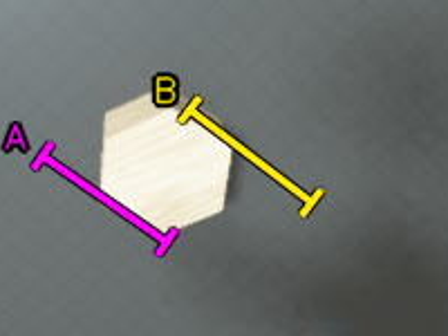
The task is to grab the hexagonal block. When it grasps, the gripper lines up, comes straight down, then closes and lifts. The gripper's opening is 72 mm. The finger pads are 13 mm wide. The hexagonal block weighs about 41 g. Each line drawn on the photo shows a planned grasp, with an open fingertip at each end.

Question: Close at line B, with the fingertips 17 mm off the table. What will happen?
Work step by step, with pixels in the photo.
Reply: Open fingertips: (189, 109) and (311, 202)
Way in: a finger hits the hexagonal block at (176, 126).
Answer: A finger hits the hexagonal block on the way in.
